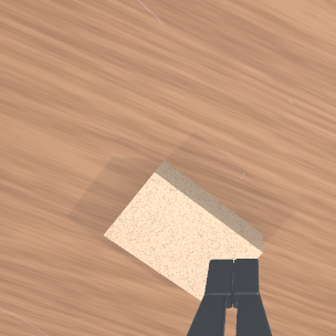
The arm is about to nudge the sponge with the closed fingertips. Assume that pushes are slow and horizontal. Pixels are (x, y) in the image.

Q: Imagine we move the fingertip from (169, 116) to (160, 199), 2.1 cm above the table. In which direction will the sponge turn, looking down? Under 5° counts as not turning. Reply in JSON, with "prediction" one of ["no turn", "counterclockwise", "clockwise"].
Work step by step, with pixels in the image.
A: In the image, it goes mostly down.
The center of mass is at (187, 234). Projected to the push's height, it's at (185, 239).
The push's line passes left of the center of mass.
Pushing down, left of the center of mass, turns it counterclockwise.
Answer: {"prediction": "counterclockwise"}
